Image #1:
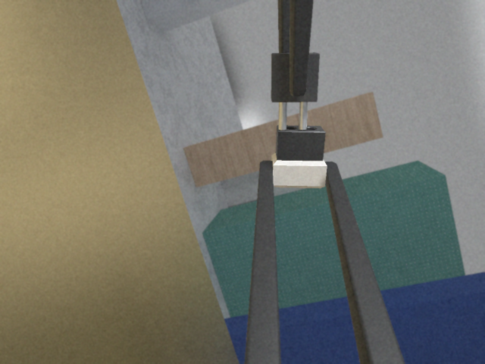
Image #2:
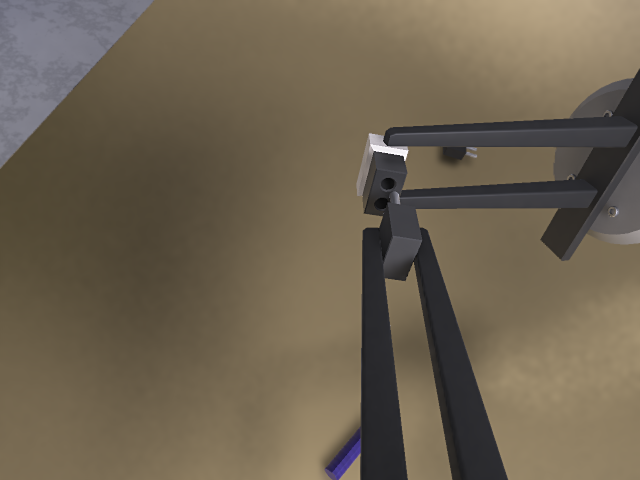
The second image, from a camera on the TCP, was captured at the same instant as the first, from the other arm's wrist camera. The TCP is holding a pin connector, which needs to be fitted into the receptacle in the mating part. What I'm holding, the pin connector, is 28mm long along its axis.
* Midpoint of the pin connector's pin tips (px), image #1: (292, 129)
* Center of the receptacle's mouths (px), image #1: (300, 128)
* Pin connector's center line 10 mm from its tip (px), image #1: (293, 103)
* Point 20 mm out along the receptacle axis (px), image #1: (303, 76)
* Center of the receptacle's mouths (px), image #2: (385, 194)
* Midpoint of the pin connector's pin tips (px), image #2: (390, 204)
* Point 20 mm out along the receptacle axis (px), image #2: (390, 229)
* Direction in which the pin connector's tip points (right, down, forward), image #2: [0.01, -0.64, 0.76]
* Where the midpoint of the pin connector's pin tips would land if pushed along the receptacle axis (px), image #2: (390, 204)
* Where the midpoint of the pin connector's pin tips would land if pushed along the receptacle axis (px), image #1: (292, 129)

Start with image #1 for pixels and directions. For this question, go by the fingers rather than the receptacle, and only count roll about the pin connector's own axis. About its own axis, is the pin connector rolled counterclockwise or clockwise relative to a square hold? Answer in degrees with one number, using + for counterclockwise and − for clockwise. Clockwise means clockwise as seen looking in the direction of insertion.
-11

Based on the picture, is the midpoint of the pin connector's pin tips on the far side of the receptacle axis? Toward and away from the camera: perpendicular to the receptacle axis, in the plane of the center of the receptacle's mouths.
No

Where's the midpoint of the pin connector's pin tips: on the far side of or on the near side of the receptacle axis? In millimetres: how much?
Near side, 3.4 mm
